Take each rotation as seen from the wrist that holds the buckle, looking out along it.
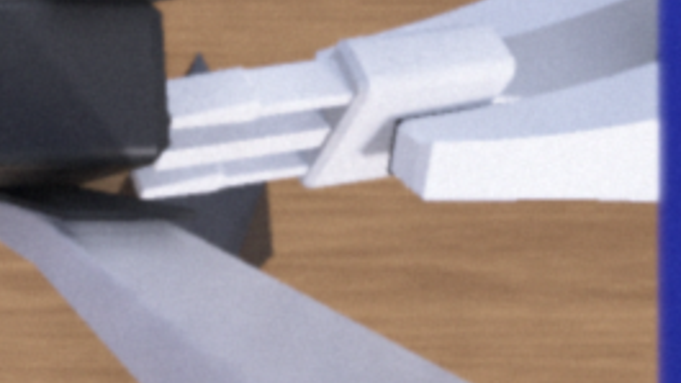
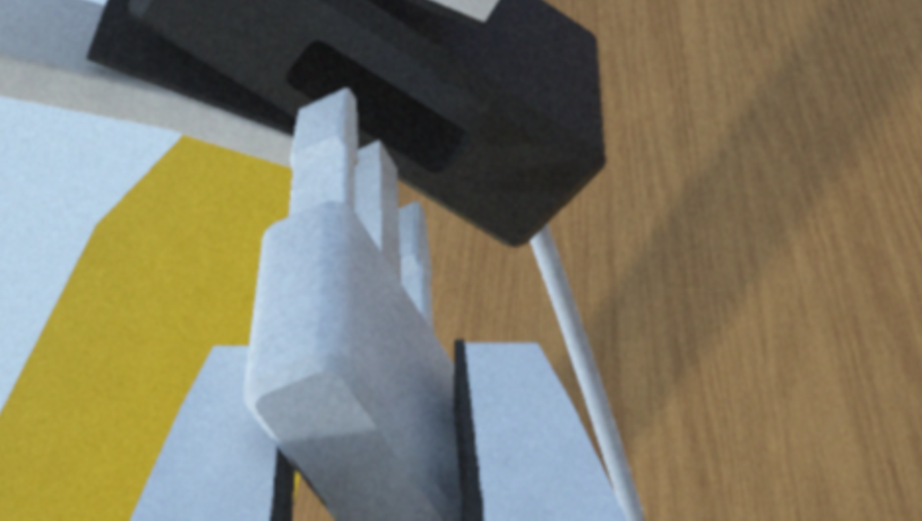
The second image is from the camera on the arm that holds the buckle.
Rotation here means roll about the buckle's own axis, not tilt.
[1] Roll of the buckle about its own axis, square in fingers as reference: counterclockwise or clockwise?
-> counterclockwise
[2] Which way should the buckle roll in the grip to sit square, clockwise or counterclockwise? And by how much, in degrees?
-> clockwise, 27°
